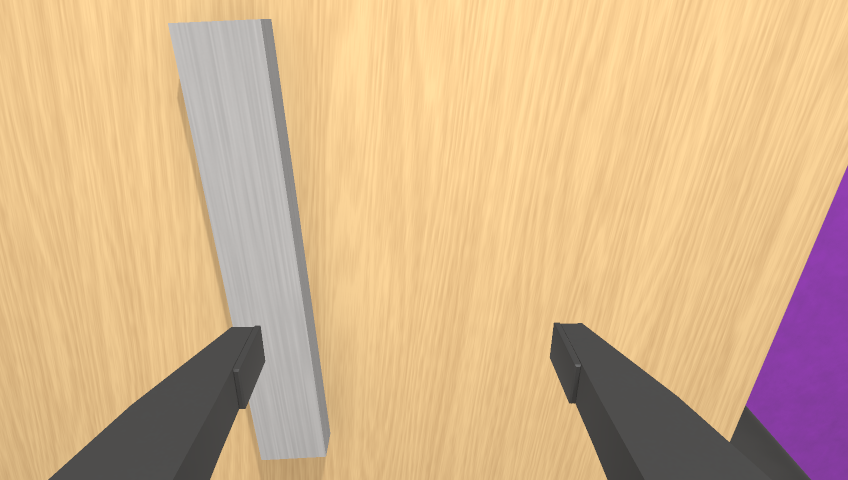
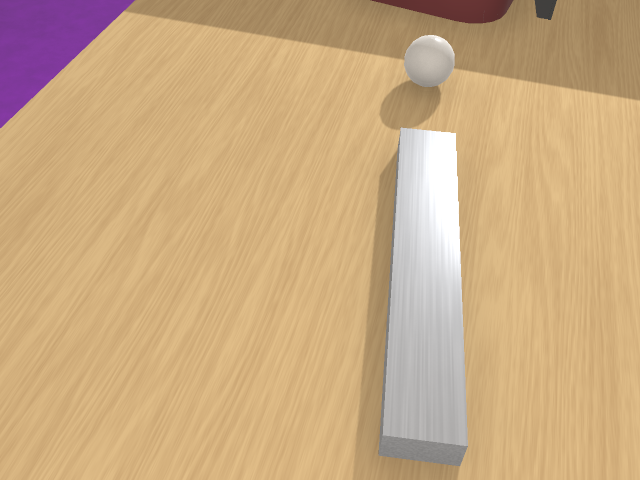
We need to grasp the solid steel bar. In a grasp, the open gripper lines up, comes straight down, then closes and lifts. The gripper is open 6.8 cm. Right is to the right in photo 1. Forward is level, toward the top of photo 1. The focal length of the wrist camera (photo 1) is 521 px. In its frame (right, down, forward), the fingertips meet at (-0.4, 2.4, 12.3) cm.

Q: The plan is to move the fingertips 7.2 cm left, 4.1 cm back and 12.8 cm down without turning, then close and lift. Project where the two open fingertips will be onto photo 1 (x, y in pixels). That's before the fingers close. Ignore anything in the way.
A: (191, 267) and (331, 266)

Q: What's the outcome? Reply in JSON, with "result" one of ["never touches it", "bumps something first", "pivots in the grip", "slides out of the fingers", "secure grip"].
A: {"result": "secure grip"}

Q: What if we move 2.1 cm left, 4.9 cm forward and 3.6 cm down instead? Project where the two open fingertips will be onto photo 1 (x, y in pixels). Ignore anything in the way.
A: (194, 107) and (454, 108)

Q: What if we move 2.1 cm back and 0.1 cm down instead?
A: (274, 411) and (542, 407)

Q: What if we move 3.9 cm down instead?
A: (295, 270) and (519, 268)
